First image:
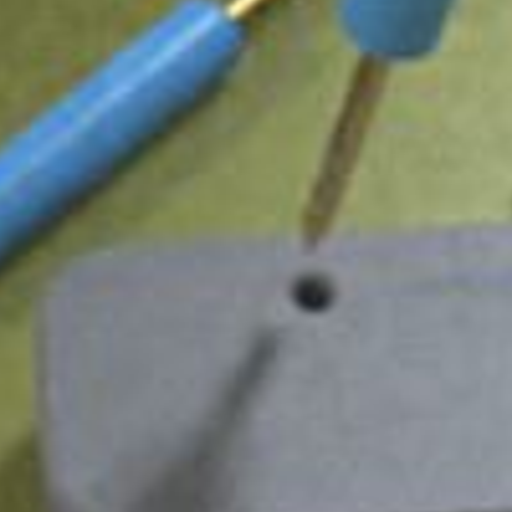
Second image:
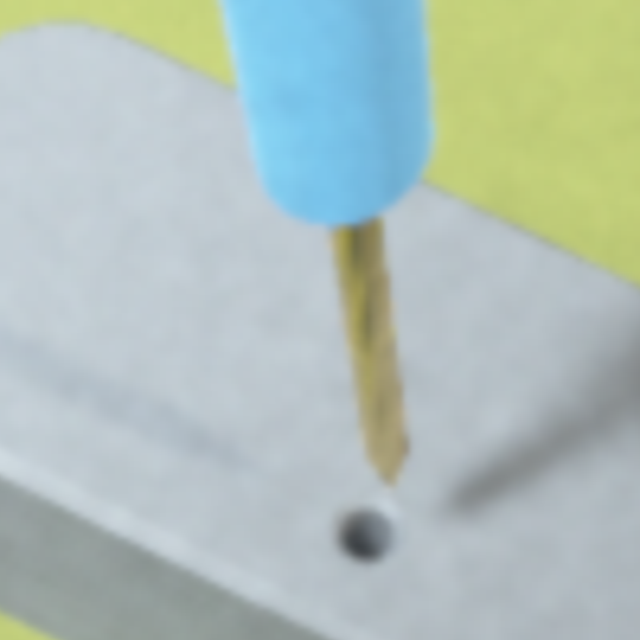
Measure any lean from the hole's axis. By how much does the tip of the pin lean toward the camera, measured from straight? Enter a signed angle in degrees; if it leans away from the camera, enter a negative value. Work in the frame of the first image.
6°
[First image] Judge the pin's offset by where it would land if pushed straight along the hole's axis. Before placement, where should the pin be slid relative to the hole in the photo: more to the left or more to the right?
It should be slid more to the right.
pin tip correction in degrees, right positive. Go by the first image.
10
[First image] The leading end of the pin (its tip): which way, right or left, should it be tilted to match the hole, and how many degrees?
Right, 10°
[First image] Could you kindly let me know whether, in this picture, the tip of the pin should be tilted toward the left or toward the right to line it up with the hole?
The tip should be tilted toward the right.
